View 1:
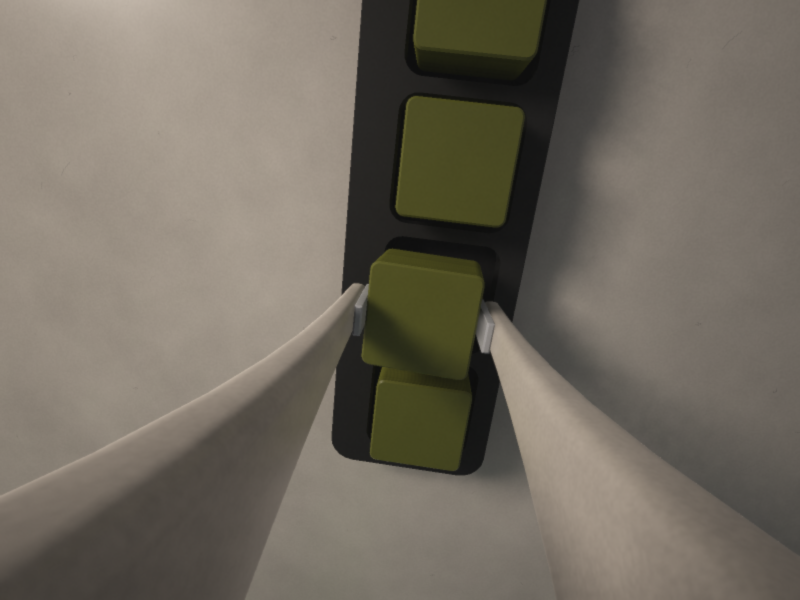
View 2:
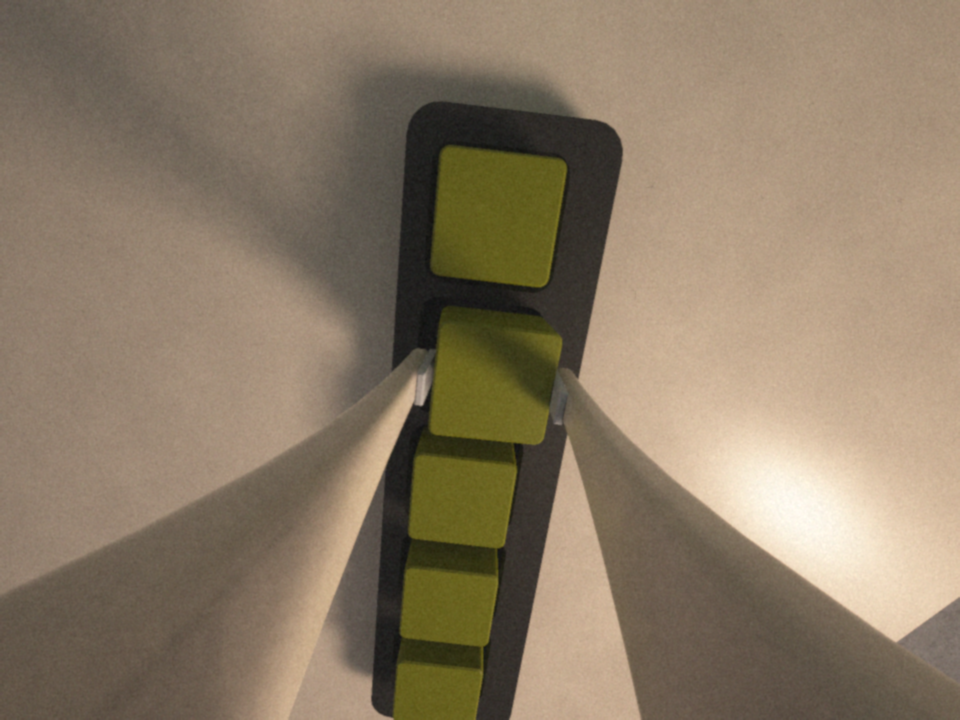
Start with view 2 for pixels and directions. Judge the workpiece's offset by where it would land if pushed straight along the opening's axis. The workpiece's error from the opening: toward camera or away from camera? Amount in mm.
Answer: Toward camera, 1 mm.
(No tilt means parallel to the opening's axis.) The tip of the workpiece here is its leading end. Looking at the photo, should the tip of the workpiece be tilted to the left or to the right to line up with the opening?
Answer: To the right.
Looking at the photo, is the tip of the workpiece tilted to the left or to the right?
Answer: To the left.
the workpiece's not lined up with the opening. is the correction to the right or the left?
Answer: to the left
